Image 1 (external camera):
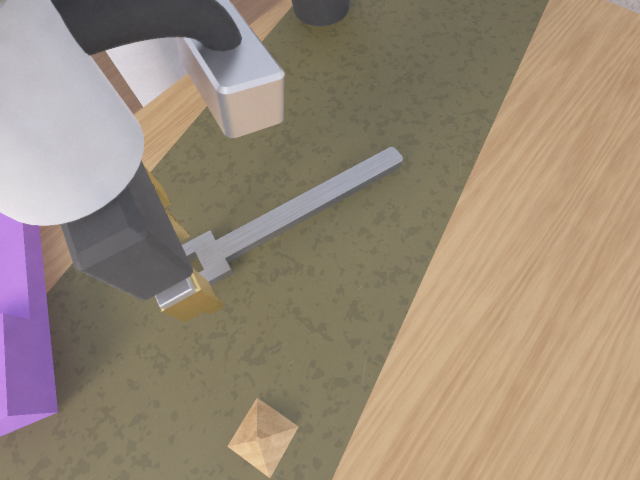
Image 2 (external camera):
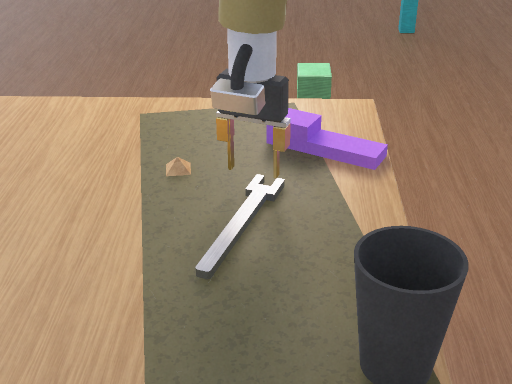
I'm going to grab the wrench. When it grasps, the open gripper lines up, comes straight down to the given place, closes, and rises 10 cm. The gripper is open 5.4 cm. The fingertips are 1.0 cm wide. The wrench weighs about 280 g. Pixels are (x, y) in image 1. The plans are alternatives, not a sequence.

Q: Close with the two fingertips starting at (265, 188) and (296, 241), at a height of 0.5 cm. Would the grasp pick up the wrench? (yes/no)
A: yes

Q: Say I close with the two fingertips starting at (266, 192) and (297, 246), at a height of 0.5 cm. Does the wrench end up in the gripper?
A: Yes.

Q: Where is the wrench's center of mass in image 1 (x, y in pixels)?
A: (283, 218)

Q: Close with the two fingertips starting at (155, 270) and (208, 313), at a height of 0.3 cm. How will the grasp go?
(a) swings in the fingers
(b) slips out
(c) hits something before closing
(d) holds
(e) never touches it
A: a

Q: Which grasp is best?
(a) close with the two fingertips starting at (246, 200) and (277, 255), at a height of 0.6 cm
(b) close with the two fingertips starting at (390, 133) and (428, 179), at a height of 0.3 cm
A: (a)

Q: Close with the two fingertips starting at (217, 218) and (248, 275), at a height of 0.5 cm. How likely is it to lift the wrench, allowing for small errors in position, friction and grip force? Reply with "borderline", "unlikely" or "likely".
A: likely
